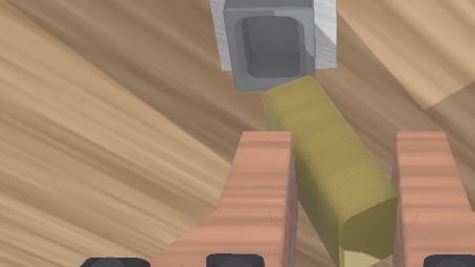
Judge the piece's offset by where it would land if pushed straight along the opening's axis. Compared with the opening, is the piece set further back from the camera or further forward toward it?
Further back
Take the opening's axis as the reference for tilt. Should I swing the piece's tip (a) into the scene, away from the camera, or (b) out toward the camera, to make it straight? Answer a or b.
b
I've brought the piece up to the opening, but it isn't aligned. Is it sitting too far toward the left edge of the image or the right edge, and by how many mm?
The right edge, 4 mm
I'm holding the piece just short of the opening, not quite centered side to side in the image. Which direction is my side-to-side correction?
Leftward.
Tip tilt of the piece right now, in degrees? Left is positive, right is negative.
+26°
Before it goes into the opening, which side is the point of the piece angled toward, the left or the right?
It's angled toward the left.
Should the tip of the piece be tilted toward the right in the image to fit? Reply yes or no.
yes
